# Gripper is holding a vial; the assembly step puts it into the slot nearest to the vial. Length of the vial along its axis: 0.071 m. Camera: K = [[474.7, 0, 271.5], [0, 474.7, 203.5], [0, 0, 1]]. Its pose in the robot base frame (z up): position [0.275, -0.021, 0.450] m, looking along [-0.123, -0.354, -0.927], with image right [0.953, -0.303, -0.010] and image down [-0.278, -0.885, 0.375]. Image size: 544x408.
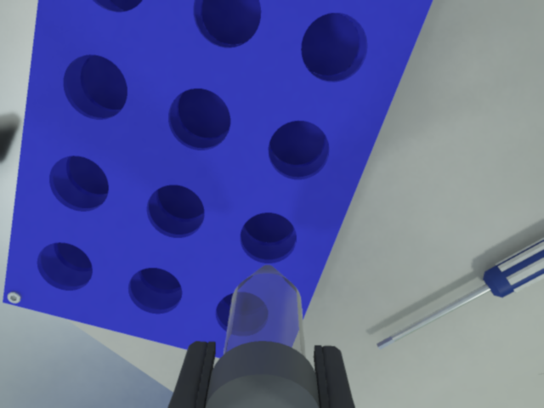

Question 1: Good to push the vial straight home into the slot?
Yes. It's lined up and straight, so push it straight in.
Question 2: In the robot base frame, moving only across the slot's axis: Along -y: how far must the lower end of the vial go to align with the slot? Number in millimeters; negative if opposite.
-0.2
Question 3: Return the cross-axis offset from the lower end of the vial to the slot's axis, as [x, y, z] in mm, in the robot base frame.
[-0.2, 0.2, 0.0]
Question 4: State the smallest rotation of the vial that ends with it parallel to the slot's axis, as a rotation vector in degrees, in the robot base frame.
[0, 0, 0]
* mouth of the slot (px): (268, 238)
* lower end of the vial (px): (267, 271)
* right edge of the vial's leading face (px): (275, 271)
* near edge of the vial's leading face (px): (267, 264)
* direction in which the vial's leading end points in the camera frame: [0.01, -0.38, 0.92]
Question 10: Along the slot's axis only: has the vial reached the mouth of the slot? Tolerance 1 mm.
no
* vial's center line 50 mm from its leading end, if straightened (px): (264, 360)
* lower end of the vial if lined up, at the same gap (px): (267, 271)
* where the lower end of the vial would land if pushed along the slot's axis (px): (268, 238)
